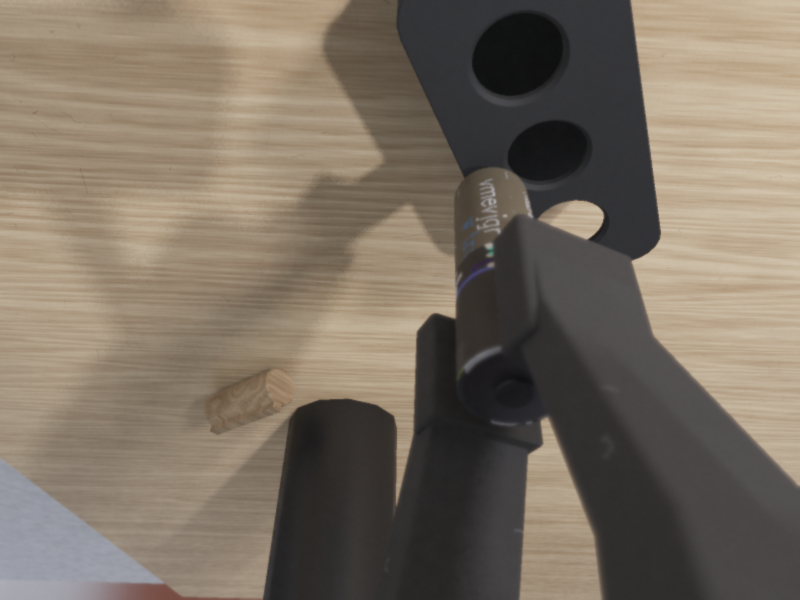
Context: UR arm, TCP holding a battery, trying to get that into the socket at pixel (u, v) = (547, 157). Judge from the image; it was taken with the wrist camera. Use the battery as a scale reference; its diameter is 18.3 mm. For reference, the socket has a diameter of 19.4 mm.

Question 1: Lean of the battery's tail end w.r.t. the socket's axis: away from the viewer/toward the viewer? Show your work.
If it were straight, the battery would be seen about 42° from end-on
It's seen about 27° from end-on
Its tail end leans 42 - 27 = 15° toward the viewer, so its tip points away from the viewer
Answer: toward
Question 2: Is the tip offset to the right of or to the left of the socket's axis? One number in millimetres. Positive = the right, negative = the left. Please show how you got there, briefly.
Tip at (490, 200), socket at (547, 157)
Gap along the axis ≈ 6.7 mm
Pushed straight in, it lands at (488, 183)
Its miss has a component of 63.1 px to the left
Scale that way ≈ 4.08 px/mm
Offset = 63.1 / 4.08 = 15.5 mm
Answer: -15.5
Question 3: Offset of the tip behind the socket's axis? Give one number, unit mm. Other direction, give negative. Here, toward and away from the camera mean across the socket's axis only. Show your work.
Tip at (490, 200), socket at (547, 157)
Gap along the axis ≈ 6.7 mm
Pushed straight in, it lands at (488, 183)
Its miss has a component of 12.5 px away from the viewer
Scale that way ≈ 3.08 px/mm
Offset = 12.5 / 3.08 = 4.1 mm
Answer: 4.1
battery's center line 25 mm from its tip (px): (497, 254)
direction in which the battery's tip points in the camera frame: [0.07, -0.60, 0.80]
